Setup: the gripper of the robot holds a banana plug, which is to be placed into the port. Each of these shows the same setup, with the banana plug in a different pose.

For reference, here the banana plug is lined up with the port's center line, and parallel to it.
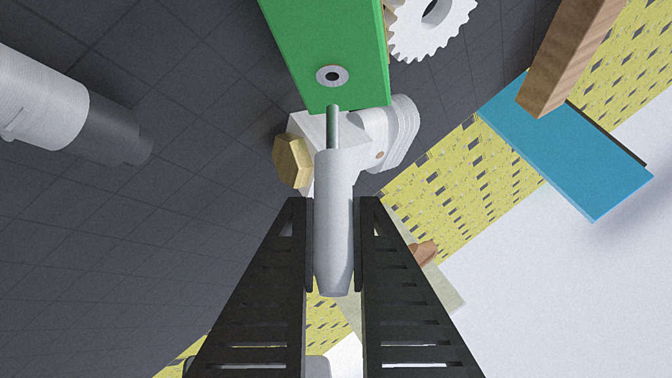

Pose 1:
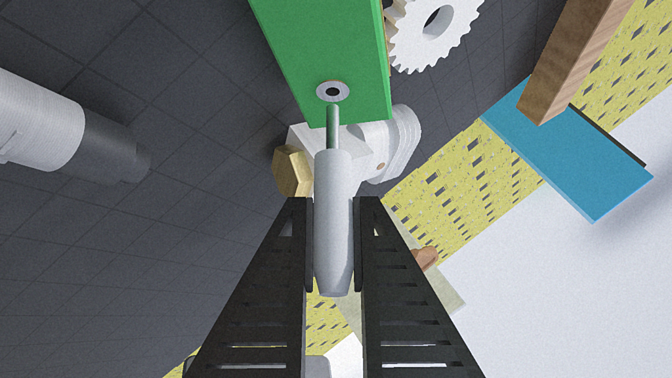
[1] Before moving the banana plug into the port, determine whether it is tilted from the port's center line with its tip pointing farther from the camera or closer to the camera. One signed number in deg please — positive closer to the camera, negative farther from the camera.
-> 0
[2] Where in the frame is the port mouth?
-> [332, 91]
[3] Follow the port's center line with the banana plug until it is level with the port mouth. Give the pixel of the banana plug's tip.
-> [332, 91]

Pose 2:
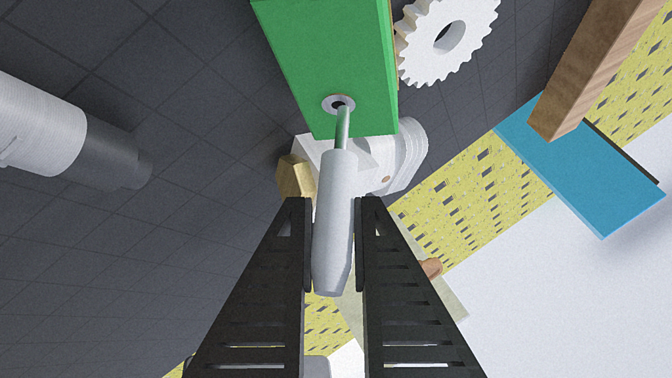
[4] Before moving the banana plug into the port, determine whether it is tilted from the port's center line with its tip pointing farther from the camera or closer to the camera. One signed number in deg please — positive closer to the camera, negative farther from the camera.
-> -1
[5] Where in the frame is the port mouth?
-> [338, 105]
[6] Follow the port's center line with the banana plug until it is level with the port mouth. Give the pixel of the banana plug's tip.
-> [344, 105]

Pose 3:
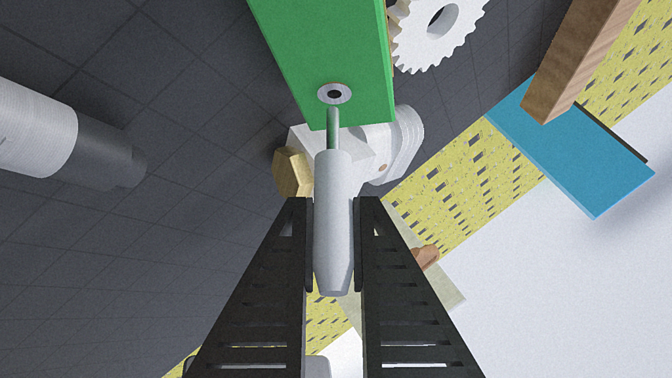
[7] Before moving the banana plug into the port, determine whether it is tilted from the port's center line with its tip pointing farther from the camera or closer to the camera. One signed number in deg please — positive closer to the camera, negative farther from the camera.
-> -3
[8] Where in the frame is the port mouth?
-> [334, 94]
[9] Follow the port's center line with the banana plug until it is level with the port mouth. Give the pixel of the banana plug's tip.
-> [332, 102]

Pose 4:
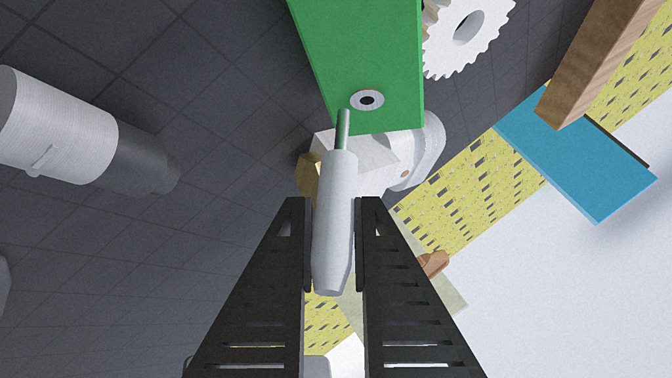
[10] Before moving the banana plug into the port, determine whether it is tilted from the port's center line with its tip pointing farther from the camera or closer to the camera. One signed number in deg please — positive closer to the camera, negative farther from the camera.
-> -4
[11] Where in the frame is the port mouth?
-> [367, 100]
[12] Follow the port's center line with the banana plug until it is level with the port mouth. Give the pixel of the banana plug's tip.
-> [343, 108]
